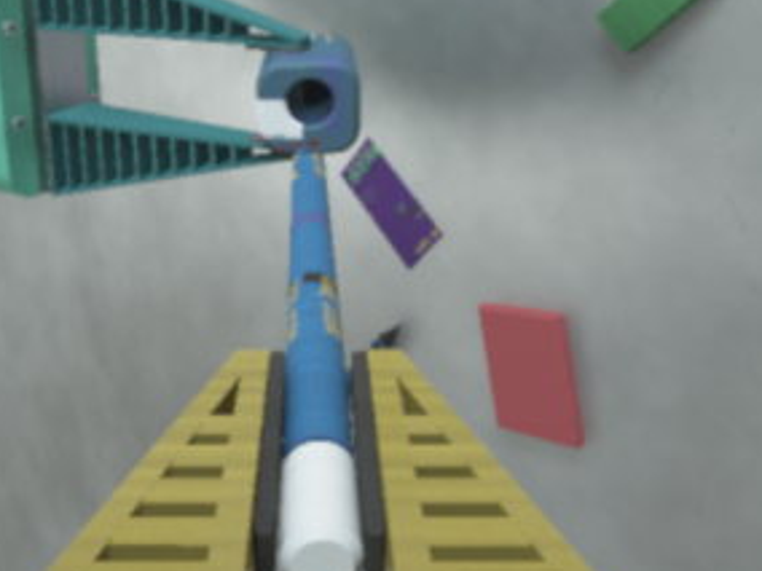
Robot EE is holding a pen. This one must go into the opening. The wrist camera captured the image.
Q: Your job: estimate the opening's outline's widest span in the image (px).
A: 49

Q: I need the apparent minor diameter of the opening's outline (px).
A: 47

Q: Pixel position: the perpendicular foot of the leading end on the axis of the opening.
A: x=309, y=126

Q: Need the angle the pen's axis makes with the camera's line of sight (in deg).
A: 17

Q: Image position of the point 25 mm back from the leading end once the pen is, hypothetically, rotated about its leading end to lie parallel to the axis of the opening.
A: x=307, y=180

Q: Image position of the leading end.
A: x=308, y=146

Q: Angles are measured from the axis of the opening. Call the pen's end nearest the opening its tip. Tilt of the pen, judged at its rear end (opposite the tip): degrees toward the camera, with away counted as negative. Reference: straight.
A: 2°

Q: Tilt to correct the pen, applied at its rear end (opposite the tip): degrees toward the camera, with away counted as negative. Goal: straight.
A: -2°

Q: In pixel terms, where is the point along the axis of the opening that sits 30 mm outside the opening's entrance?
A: x=309, y=135

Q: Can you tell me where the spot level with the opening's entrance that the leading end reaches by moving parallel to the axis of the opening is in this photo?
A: x=308, y=121

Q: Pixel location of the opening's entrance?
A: x=310, y=103

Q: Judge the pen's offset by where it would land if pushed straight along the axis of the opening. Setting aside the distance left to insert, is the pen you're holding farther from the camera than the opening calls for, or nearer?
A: Farther

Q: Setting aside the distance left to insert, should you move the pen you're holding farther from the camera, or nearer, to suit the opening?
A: Nearer

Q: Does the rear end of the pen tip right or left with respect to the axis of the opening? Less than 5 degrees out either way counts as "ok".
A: ok
